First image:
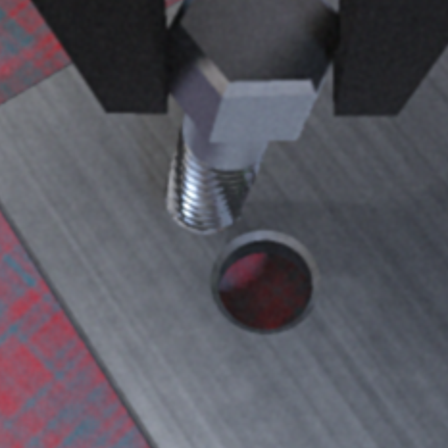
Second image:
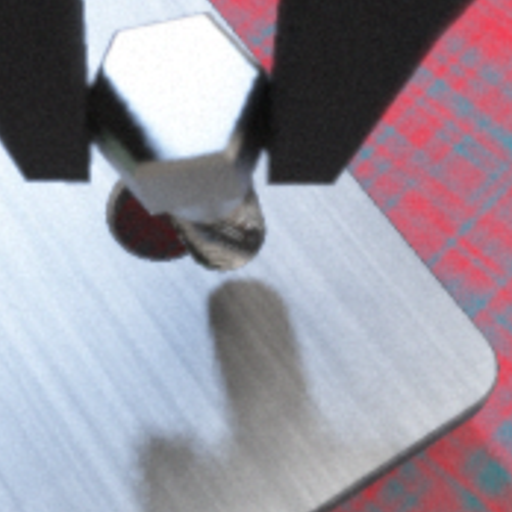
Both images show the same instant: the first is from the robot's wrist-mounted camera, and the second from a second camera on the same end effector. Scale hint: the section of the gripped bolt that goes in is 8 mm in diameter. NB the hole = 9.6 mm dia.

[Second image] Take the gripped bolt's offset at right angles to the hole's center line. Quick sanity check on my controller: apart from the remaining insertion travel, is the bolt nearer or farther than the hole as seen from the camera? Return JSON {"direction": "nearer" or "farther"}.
{"direction": "nearer"}
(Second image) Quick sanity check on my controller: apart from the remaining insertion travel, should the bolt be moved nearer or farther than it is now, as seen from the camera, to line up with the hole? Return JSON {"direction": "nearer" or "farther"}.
{"direction": "farther"}
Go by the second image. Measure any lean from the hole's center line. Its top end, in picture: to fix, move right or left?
right
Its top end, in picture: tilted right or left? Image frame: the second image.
left
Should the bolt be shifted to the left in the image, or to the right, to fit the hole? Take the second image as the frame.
It should be shifted to the left.
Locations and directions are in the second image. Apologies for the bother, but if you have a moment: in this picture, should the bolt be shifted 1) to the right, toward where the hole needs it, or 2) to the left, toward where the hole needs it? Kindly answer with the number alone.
2
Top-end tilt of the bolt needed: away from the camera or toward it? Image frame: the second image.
The top end needs tilting 4.4° away from the camera.
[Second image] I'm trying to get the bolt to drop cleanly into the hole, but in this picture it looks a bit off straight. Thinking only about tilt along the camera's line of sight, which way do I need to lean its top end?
Away from the camera
